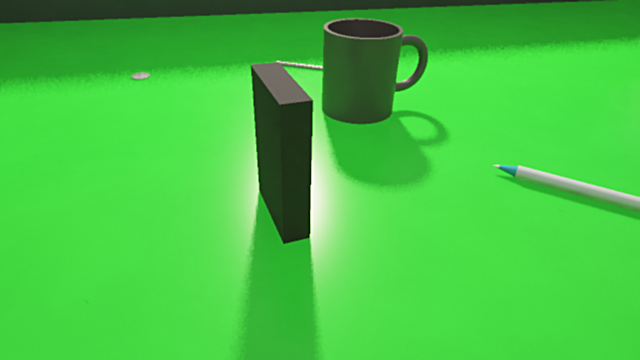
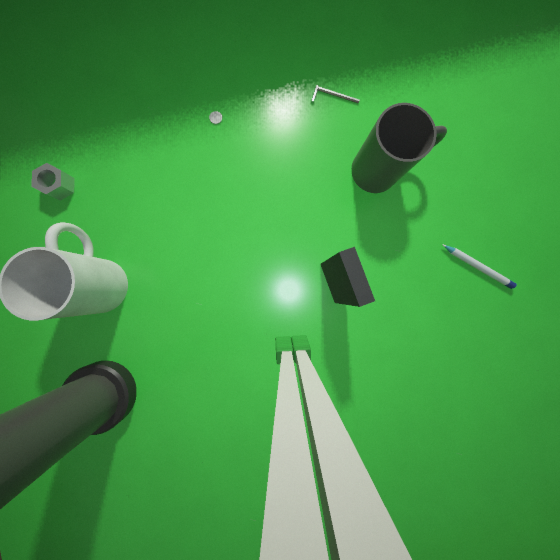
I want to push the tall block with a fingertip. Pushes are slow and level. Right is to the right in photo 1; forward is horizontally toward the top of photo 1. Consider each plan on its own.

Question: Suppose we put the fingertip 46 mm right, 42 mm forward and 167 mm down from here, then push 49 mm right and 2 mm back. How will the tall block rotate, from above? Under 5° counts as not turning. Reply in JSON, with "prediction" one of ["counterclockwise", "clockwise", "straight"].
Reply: {"prediction": "counterclockwise"}

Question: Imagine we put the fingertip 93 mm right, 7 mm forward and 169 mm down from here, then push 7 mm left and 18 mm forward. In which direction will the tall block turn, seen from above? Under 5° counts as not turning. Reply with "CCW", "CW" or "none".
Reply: none

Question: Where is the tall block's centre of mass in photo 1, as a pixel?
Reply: (281, 152)

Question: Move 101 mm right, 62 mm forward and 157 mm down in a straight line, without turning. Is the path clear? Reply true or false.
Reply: false

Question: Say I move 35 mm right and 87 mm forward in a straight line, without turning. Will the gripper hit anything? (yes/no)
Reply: no

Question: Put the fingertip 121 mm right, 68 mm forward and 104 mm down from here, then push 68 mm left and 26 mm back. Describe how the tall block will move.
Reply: It starts to tip over.

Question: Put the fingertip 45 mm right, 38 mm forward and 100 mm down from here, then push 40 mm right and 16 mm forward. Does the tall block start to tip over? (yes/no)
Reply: yes

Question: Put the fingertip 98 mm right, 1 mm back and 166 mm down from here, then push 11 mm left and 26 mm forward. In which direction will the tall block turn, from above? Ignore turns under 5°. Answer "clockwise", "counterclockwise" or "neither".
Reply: neither
